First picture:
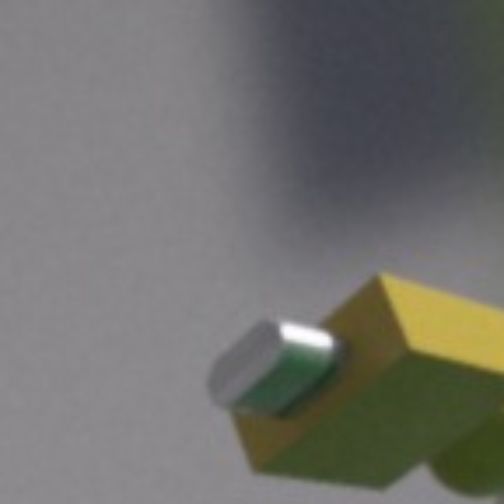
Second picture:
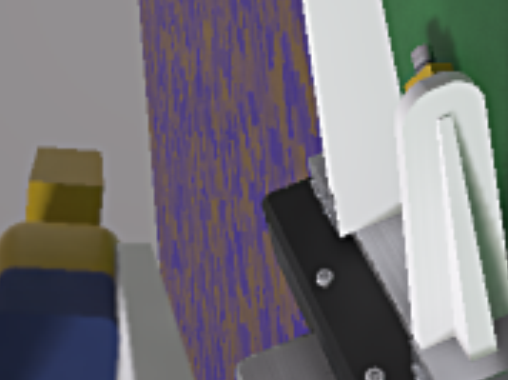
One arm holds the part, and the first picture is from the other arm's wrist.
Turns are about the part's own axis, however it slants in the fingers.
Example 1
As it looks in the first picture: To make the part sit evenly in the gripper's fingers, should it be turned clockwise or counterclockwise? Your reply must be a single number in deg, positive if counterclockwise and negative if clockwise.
-4.8

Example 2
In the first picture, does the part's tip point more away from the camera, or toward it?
Toward

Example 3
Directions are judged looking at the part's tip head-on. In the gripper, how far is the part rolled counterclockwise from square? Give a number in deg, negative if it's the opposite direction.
4.8

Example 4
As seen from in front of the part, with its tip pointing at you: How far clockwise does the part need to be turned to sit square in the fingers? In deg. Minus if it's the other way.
4.8

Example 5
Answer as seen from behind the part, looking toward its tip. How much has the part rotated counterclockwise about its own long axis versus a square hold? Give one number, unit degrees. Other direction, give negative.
-4.8
